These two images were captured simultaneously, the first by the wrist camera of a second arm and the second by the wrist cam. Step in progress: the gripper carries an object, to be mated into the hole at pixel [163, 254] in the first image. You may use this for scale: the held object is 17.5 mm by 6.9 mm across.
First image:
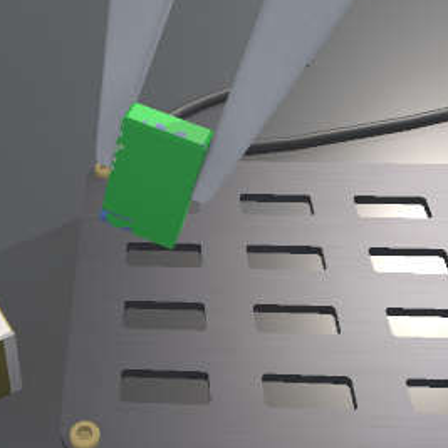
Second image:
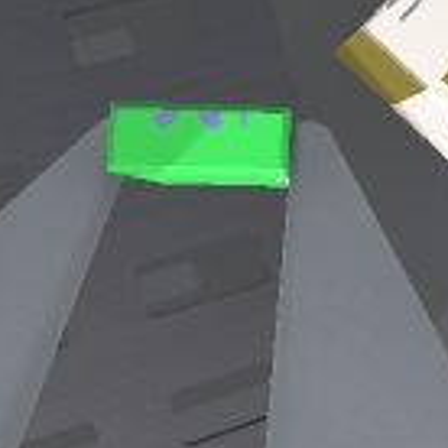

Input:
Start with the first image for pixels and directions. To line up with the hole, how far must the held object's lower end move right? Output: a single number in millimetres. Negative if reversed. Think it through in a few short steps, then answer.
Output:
Tip at [139, 227], hole at [163, 254]
Gap along the axis ≈ 23.7 mm
Pushed straight in, it lands at [139, 298]
Its miss has a component of 23.5 px left
Scale that way ≈ 4.05 px/mm
Offset = 23.5 / 4.05 = 5.8 mm
Final answer: +5.8

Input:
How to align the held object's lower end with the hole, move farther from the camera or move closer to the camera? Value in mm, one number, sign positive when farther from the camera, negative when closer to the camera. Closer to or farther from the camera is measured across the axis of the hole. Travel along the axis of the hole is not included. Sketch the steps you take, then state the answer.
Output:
Tip at [139, 227], hole at [163, 254]
Gap along the axis ≈ 23.7 mm
Pushed straight in, it lands at [139, 298]
Its miss has a component of 44.5 px closer to the camera
Scale that way ≈ 2.98 px/mm
Offset = 44.5 / 2.98 = 14.9 mm
Final answer: +14.9

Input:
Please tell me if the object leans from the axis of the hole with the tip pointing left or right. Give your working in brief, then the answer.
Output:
Tip at [139, 227]
30 mm back along its center line: [168, 125]
If it were straight, that would be at [139, 118]
The difference has a component of 28.4 px right
At about 5.01 px/mm, that's 28.4 / 5.01 = 5.7 mm
Its back end leans asin(5.7 / 30) = 11° that way, so its tip points left
Final answer: Left

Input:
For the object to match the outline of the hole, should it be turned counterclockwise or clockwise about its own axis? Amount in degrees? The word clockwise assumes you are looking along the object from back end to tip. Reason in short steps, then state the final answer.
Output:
Across its tip, its midline runs from [105, 213] to [174, 241]
Matched to the hole, that would run from [102, 221] to [176, 232]
So it's rolled about 18° clockwise
Final answer: Counterclockwise, 18°

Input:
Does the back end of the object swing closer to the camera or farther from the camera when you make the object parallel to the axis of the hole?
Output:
Farther

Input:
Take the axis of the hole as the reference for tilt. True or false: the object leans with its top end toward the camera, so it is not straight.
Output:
True
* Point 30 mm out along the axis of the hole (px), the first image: [166, 163]
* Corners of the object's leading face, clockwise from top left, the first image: [110, 205], [178, 232], [170, 250], [100, 221]
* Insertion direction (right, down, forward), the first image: [0.04, 0.79, 0.61]
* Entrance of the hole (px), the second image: [203, 273]
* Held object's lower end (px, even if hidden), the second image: [229, 158]
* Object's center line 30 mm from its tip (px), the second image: [198, 138]
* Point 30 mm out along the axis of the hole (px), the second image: [220, 286]
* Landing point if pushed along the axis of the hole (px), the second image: [214, 169]

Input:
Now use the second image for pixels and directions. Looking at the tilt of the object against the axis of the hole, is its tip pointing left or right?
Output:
Right
